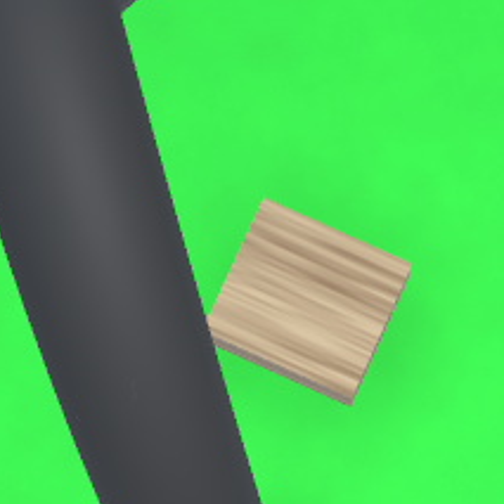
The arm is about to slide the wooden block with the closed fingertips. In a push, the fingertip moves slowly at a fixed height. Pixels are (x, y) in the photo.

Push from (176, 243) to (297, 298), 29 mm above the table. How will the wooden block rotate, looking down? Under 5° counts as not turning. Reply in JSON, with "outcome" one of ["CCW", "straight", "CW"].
{"outcome": "straight"}
